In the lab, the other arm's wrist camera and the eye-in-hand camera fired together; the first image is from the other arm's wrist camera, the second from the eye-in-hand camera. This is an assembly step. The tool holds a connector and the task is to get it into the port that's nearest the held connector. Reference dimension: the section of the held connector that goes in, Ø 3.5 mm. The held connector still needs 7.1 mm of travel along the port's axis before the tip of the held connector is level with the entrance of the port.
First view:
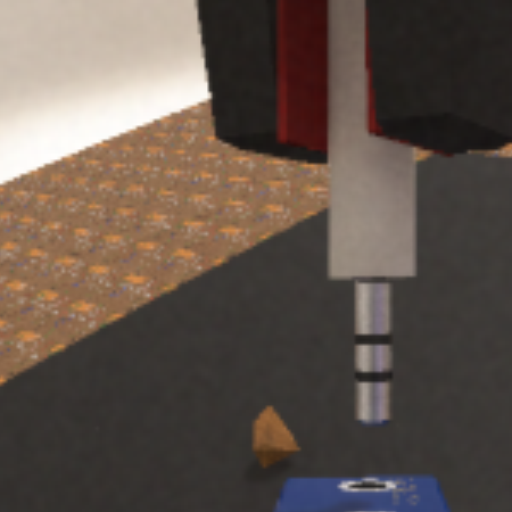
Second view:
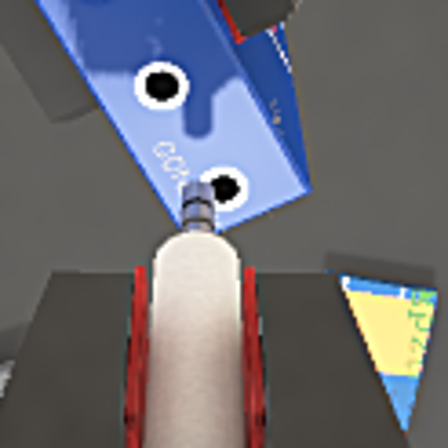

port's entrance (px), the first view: (367, 486)
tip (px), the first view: (374, 423)
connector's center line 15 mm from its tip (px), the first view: (372, 266)
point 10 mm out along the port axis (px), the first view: (366, 388)
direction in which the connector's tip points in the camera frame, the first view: [0.01, 1.00, 0.06]
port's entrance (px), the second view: (223, 188)
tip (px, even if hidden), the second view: (198, 190)
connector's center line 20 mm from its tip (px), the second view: (196, 303)
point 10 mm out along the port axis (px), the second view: (224, 237)
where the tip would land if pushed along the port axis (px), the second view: (198, 157)
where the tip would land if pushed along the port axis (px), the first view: (375, 496)
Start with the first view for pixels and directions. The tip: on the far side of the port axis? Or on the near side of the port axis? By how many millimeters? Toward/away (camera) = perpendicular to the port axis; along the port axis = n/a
5.0 mm to the near side
